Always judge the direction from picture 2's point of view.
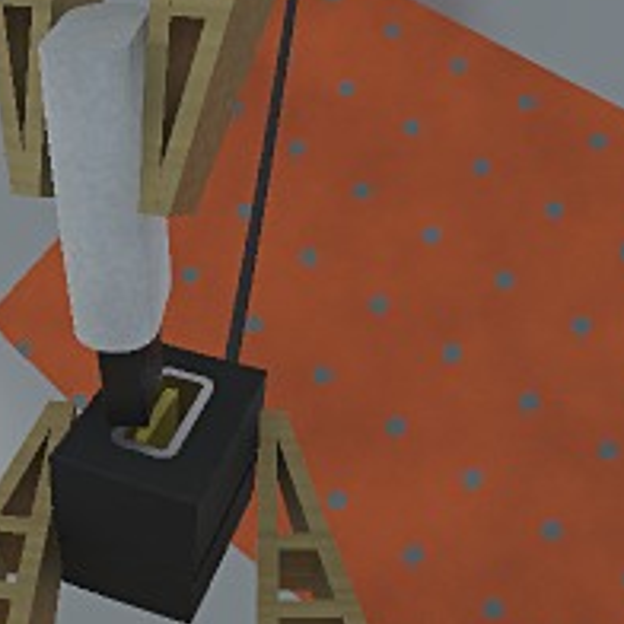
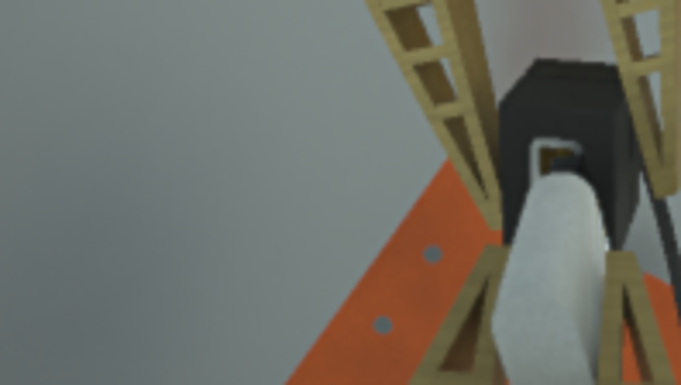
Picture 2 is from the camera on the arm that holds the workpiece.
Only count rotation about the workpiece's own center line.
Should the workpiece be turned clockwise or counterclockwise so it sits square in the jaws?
clockwise
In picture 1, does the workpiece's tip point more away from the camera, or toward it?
away
